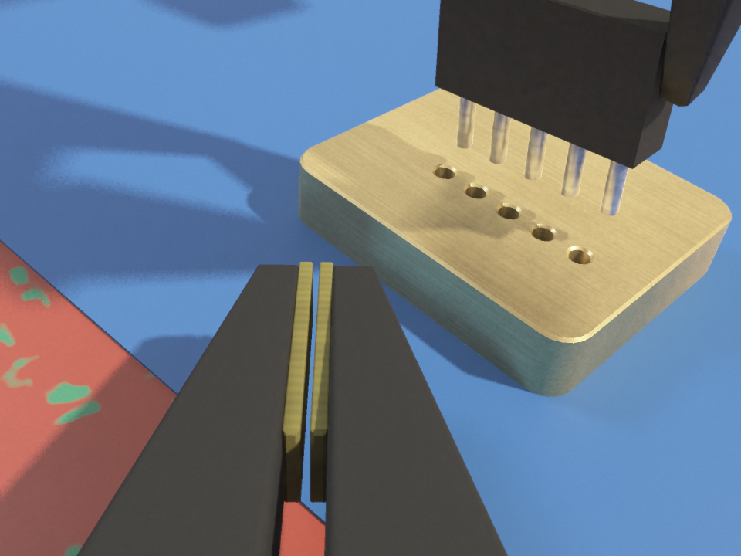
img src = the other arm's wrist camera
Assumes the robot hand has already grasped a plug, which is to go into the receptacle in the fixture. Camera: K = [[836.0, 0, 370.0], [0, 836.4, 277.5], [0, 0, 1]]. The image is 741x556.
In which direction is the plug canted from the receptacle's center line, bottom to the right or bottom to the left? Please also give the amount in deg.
Right, 4.6 deg

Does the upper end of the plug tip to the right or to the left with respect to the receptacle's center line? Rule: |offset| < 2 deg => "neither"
Left

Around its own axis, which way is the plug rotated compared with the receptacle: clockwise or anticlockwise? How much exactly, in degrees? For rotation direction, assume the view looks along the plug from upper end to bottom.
Anticlockwise, 1.3 deg

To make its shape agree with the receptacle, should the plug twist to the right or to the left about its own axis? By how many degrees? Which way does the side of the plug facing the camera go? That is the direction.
Left, 1.3 deg

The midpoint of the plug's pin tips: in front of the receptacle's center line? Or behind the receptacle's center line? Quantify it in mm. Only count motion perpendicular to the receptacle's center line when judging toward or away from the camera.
Behind, 3.5 mm

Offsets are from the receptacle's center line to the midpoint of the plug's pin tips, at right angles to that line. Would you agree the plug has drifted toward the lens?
No

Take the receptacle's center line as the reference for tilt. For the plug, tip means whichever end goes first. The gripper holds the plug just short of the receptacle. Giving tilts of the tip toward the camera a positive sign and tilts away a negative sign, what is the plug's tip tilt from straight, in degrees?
+2.2°

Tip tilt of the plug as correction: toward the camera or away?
As correction, the tip should be tilted 2.2° away from the camera.
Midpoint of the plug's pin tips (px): (532, 175)
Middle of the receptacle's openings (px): (509, 211)
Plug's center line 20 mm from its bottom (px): (548, 73)
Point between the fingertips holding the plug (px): (554, 38)
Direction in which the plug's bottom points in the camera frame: [-0.01, 0.78, 0.63]
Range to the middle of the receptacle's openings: 15.7 cm
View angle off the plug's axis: 58.8 deg
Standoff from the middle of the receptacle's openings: 6.3 mm
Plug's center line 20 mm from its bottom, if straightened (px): (557, 77)
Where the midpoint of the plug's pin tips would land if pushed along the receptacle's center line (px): (525, 203)
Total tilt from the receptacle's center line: 5.1 deg
